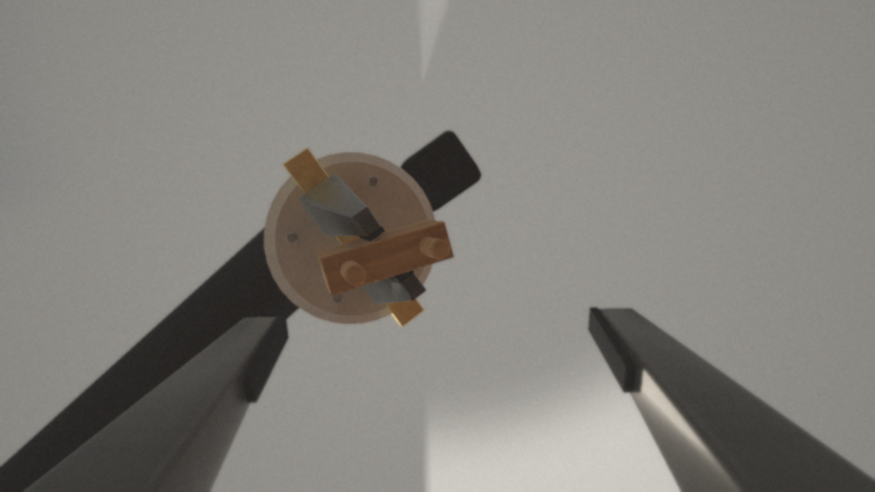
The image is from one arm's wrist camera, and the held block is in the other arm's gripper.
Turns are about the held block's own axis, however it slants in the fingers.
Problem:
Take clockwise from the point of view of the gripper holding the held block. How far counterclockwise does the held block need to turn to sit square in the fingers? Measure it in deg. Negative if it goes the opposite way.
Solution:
-19.6
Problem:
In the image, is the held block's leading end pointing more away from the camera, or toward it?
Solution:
toward
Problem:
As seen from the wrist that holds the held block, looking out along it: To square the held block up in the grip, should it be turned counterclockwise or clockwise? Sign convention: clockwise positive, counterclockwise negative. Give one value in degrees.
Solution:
19.6
